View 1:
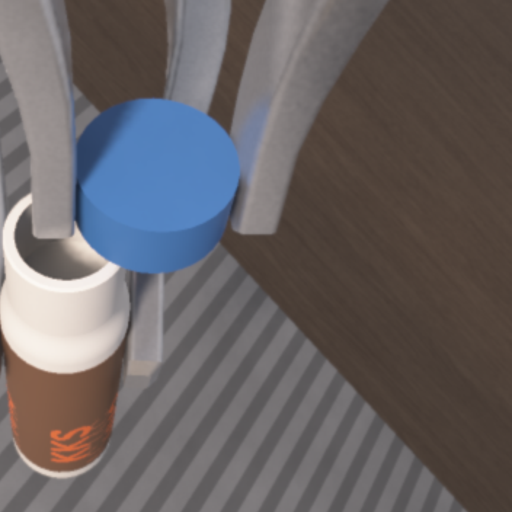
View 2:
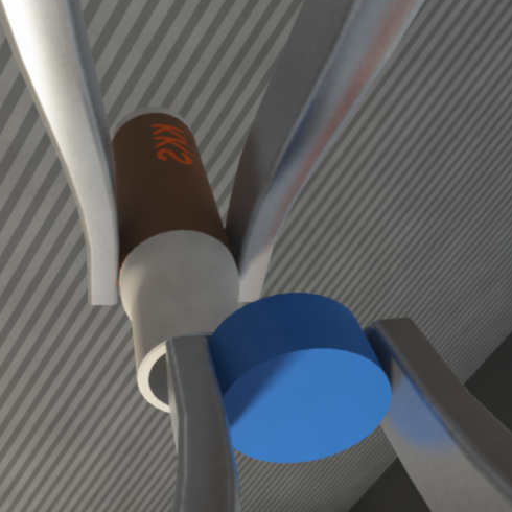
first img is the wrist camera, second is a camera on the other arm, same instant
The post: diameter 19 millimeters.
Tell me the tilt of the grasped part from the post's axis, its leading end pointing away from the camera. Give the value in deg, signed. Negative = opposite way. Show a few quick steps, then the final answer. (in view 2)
Leading end at (281, 350)
10 mm back along its center line: (300, 401)
If it were straight, that would be at (300, 401)
The difference has a component of 0.0 px away from the camera
At about 4.65 px/mm, that's 0.0 / 4.65 = 0.0 mm
Its back end leans asin(0.0 / 10) = 0° that way
=> 0
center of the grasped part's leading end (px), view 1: (149, 206)
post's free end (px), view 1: (66, 234)
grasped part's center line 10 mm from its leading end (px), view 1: (156, 168)
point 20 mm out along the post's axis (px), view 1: (68, 153)
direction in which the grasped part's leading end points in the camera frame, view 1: [-0.04, 0.58, 0.81]
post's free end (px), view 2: (197, 377)
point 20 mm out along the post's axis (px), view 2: (219, 489)
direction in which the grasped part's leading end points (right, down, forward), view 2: [-0.01, -0.58, 0.81]
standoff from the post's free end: 0.2 mm
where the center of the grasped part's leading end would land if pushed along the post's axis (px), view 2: (281, 349)
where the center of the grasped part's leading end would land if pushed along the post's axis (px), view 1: (149, 207)

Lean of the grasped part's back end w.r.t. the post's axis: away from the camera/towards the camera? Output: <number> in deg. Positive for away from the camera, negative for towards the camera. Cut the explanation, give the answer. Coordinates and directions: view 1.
0
